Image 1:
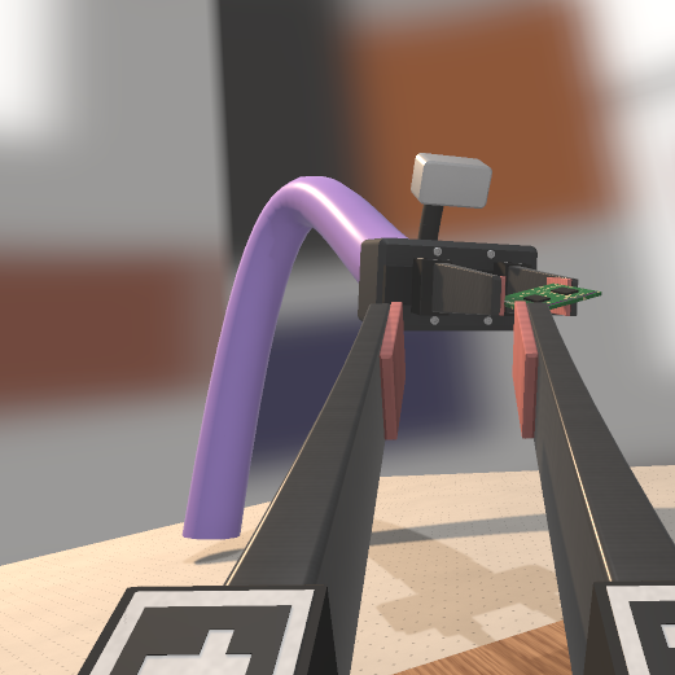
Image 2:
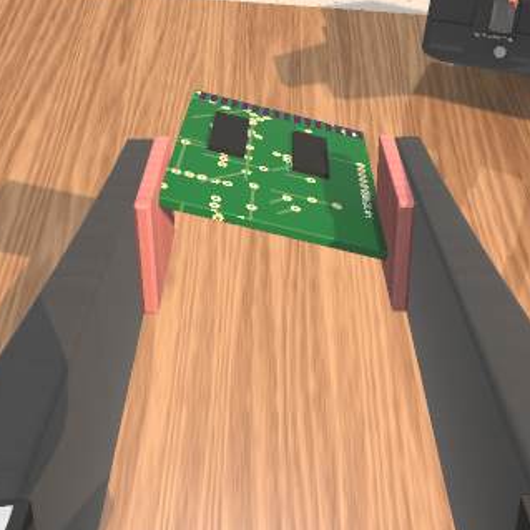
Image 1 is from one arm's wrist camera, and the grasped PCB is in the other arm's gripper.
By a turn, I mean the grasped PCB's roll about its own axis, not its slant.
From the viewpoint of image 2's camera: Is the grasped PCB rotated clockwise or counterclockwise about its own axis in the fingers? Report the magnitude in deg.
Clockwise, 15 deg
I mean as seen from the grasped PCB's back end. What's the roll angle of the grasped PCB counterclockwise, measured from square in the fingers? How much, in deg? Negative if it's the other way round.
-15
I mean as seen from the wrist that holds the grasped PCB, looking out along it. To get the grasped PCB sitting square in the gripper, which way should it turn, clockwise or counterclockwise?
Counterclockwise
